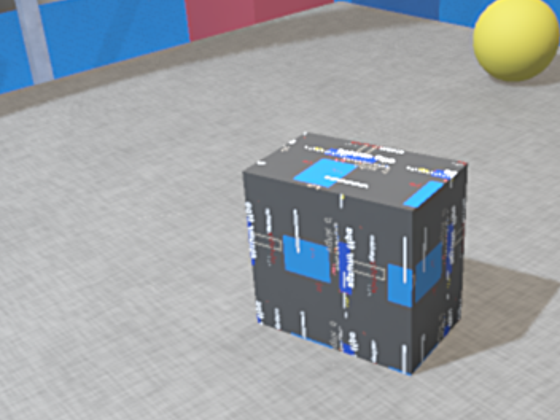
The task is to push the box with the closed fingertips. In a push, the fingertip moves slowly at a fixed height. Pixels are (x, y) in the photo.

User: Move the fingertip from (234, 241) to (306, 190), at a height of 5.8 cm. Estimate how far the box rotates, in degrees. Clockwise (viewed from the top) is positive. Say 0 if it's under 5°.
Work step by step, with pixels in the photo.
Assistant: In the photo, it goes mostly right.
The center of mass is at (356, 248). Projected to the push's height, it's at (355, 213).
The push's line passes above the center of mass.
Pushing right, above the center of mass, turns it clockwise.
Answer: 43
